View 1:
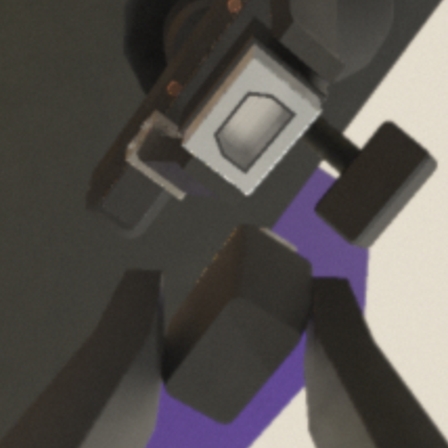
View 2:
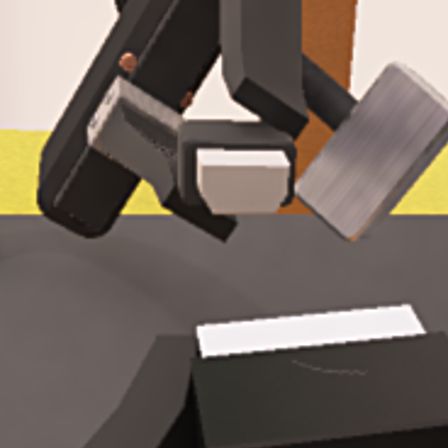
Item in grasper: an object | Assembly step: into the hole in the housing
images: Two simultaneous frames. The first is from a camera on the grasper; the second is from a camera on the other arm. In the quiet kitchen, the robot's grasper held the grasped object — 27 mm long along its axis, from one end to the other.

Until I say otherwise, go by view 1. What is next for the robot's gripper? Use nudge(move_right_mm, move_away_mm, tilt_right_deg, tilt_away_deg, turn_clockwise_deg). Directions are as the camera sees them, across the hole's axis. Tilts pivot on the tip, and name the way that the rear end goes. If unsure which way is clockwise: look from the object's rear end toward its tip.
nudge(0.1, 1.8, 2, 1, 5)
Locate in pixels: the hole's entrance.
(250, 129)
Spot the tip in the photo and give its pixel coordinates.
(242, 269)
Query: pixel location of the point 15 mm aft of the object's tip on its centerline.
(236, 317)
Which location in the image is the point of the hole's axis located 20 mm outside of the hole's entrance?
(248, 162)
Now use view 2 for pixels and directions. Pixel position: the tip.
(245, 189)
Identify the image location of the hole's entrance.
(305, 381)
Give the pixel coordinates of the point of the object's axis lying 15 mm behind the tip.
(235, 164)
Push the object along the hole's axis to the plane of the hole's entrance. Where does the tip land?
(315, 387)
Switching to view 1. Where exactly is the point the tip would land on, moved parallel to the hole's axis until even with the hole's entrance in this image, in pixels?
(250, 121)
